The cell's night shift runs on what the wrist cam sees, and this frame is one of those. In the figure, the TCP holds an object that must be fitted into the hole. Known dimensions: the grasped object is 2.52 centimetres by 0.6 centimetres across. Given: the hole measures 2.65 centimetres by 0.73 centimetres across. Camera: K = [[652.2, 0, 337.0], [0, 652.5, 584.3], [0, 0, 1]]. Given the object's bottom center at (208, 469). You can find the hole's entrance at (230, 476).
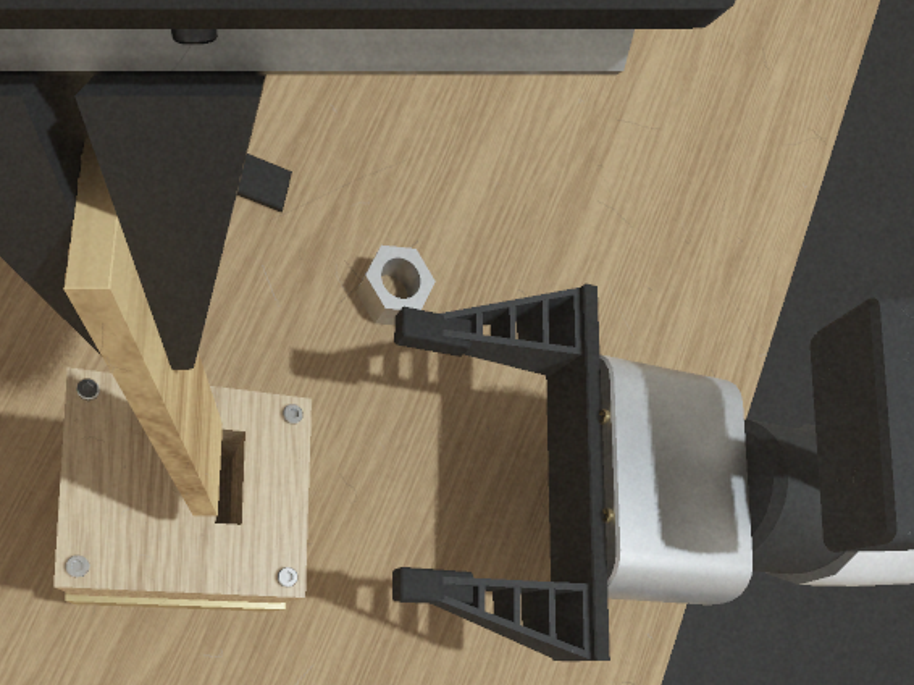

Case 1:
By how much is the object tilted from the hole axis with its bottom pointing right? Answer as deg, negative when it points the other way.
15
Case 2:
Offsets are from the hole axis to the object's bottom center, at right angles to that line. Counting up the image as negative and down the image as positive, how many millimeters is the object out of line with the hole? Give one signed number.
+2.1 mm
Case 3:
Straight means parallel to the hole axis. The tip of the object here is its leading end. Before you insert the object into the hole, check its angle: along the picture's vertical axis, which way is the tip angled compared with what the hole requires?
Down
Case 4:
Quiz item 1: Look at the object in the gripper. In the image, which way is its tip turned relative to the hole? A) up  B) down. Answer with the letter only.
B
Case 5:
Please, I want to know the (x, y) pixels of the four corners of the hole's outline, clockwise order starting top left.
(219, 428), (245, 431), (241, 524), (215, 523)
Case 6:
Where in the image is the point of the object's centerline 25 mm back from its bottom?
(186, 418)
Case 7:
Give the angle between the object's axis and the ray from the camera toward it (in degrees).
28
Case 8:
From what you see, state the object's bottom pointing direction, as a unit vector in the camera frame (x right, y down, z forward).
[0.00, 0.27, 0.96]
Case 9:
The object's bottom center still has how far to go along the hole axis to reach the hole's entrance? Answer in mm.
Unclear from nearly end-on: about 0 to 19 mm. A side view would settle it.
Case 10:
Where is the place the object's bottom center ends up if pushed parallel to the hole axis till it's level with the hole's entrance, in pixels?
(203, 482)
